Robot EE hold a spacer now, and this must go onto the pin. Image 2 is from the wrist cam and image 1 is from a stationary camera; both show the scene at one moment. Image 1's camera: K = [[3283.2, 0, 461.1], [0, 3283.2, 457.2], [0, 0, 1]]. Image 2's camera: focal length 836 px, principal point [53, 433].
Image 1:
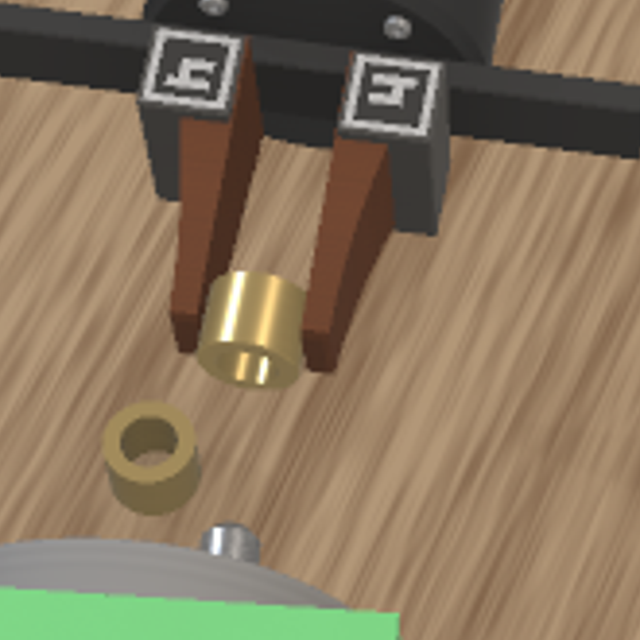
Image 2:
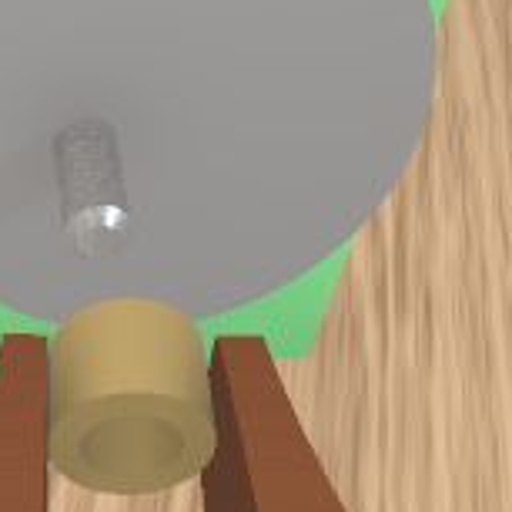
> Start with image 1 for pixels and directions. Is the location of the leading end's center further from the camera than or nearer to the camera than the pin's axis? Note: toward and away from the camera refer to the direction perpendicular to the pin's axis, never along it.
Nearer
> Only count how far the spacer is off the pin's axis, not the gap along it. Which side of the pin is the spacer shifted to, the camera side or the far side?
The camera side, 9 mm.
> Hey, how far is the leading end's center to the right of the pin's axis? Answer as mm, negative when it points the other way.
-1
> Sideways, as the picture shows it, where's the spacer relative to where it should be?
Too far left
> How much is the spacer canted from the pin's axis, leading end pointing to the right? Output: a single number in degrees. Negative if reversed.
-4
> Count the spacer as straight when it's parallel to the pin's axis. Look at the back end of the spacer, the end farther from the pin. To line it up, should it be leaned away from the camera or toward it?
Away
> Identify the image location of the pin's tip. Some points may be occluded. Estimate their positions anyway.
[232, 531]
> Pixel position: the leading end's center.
[247, 367]
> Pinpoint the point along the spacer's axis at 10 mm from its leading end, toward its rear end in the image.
[257, 317]
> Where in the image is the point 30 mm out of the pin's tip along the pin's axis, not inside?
[251, 385]
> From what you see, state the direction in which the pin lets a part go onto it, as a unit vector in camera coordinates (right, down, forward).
[-0.08, 0.87, -0.49]
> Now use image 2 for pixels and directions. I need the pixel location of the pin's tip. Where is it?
[99, 242]
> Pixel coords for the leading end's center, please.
[126, 354]
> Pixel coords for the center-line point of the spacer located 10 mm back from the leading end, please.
[129, 418]
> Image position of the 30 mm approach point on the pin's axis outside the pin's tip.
[123, 405]
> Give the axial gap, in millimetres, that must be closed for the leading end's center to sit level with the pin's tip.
29 mm
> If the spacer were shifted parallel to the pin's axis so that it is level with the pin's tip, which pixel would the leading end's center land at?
[101, 196]
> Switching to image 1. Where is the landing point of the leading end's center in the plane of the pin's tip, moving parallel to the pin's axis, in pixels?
[229, 507]
